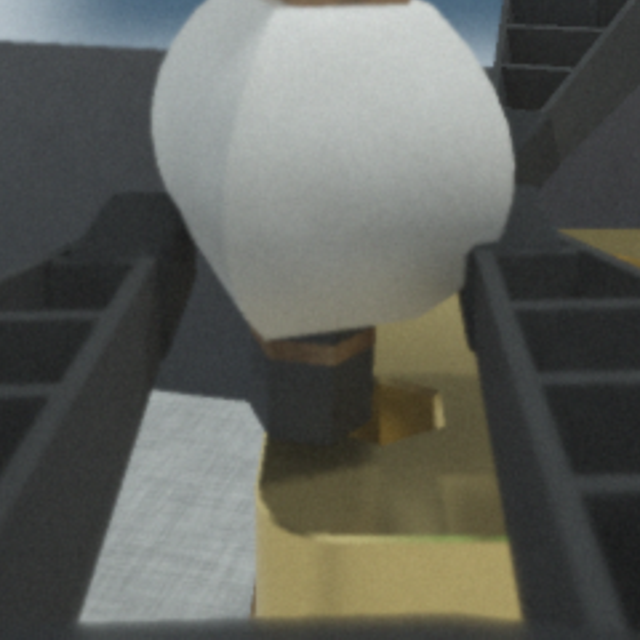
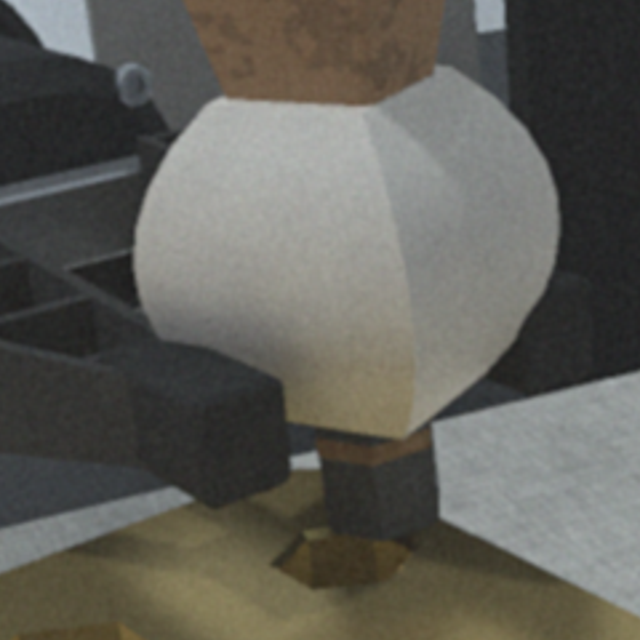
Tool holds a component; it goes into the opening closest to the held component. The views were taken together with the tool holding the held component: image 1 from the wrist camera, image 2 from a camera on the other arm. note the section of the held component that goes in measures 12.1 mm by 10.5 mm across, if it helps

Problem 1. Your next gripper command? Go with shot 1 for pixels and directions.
Tilt the component's tail end 2 degrees left, pivoting on its tip. Twist it 21 degrees clockwise, as seen from its tail end. Shift the component 7.0 mm right and 2.8 mm farther from the camera. Then guide it straight in.
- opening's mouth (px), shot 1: (380, 407)
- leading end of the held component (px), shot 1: (309, 415)
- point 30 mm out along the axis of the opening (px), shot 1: (382, 116)
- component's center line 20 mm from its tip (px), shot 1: (317, 218)
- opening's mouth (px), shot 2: (345, 554)
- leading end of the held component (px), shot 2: (385, 513)
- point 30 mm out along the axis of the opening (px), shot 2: (311, 245)
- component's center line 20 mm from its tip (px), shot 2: (360, 319)
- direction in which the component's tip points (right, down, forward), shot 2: [0.11, 0.89, 0.44]
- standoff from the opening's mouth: 0.8 mm
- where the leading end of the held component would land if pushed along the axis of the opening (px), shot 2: (386, 520)
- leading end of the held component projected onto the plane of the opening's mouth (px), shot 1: (309, 423)

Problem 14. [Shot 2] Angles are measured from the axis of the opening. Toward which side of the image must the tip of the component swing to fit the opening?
Left

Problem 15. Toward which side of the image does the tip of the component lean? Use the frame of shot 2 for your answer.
Right
